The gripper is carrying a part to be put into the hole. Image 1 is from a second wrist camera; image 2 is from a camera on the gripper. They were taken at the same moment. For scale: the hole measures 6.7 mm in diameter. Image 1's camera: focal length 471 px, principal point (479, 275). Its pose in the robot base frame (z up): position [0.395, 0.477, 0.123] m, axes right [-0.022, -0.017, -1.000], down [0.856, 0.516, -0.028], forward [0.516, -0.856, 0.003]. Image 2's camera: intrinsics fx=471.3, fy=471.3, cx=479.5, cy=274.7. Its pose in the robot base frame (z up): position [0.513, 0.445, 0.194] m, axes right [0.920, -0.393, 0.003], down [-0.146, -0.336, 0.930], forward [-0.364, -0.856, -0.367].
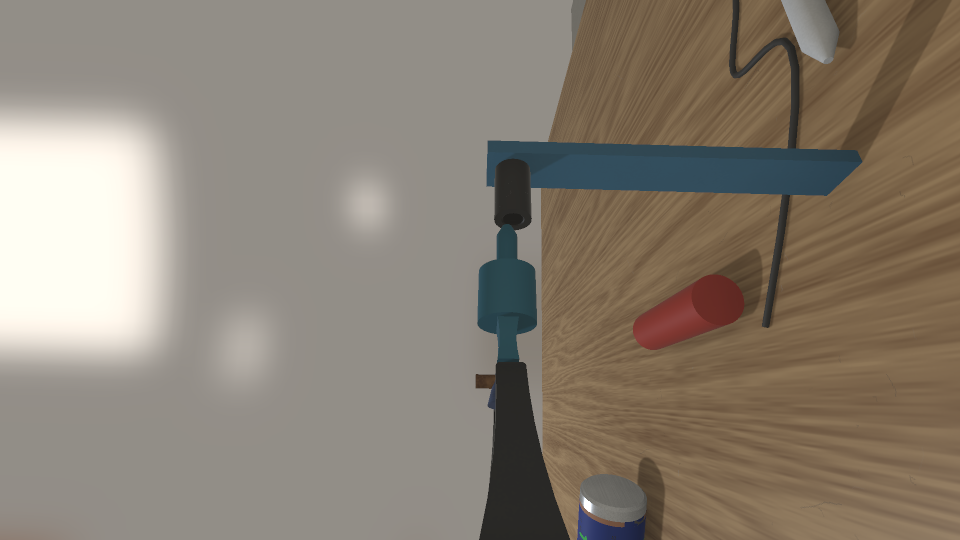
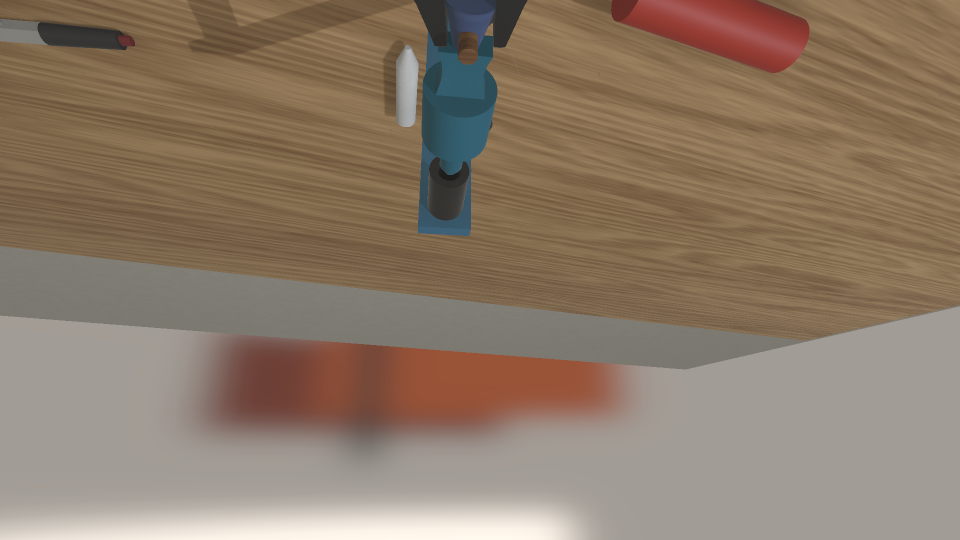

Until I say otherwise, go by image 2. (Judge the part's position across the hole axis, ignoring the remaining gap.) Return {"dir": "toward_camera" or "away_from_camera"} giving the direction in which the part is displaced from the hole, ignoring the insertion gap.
{"dir": "toward_camera"}

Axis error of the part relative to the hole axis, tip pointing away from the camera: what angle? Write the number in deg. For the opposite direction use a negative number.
0

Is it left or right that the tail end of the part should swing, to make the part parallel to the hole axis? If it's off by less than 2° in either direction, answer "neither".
neither
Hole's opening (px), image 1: (512, 219)
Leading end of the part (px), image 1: (506, 226)
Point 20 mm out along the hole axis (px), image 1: (513, 274)
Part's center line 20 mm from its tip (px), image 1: (507, 282)
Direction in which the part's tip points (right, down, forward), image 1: [0.03, -0.88, 0.48]
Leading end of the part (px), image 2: (450, 170)
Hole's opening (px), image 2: (449, 170)
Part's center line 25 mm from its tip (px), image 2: (457, 112)
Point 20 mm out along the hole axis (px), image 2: (454, 126)
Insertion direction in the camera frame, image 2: [-0.13, 0.36, 0.92]
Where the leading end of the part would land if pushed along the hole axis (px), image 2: (449, 175)
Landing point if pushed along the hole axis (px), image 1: (506, 219)
